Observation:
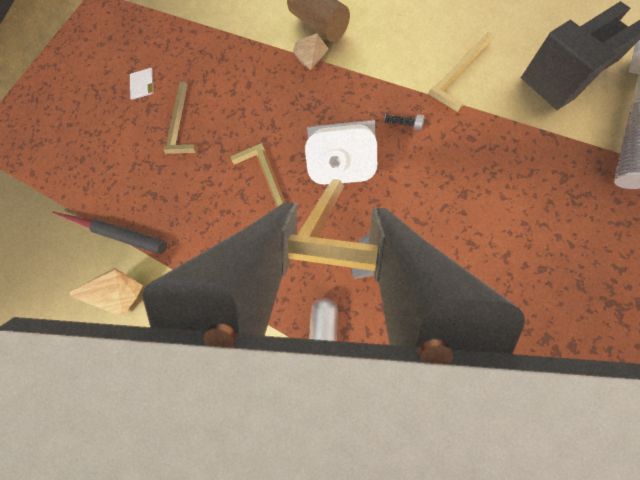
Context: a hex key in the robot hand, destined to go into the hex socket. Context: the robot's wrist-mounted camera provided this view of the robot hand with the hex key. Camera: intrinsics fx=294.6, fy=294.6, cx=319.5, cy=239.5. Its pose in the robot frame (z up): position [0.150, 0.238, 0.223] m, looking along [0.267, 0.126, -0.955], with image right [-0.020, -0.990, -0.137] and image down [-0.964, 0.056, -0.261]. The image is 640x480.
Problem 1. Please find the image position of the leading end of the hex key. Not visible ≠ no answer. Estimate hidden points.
(336, 185)
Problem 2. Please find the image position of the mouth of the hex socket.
(334, 161)
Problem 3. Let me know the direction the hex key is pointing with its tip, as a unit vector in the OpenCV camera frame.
[0.21, -0.46, 0.86]
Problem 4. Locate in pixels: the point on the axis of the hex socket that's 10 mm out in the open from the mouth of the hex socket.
(334, 164)
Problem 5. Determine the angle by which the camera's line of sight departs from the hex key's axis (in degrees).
19 degrees
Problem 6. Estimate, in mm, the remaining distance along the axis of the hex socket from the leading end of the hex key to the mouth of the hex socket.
Unclear when looking along the axis: about 35 to 57 mm. A side view would help.
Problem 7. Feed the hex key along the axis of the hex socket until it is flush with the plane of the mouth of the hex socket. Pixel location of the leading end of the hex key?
(338, 168)
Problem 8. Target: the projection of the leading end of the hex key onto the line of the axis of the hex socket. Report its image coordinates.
(331, 176)
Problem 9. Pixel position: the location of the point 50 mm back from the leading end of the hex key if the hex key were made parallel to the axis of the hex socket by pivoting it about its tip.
(331, 217)
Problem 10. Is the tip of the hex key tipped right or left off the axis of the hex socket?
Right
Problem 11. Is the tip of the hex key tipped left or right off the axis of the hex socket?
Right
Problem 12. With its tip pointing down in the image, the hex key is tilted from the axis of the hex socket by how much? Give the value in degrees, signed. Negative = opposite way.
-2
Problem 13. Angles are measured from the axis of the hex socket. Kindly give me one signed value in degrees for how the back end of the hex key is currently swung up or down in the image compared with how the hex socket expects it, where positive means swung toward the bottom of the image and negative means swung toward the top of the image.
+2°
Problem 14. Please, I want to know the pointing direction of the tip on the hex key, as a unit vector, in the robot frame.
[0.67, -0.13, -0.74]
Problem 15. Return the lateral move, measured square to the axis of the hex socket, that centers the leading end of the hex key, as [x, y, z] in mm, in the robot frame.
[3.8, 2.4, 3.2]
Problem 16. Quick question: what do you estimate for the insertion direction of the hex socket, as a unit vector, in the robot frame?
[0.65, 0.00, -0.76]
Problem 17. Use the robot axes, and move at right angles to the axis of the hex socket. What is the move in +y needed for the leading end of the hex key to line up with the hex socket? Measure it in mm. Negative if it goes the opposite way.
+2.4
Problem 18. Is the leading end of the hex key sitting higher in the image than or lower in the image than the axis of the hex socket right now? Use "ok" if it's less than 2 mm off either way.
Lower
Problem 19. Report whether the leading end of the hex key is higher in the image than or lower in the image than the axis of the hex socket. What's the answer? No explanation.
Lower
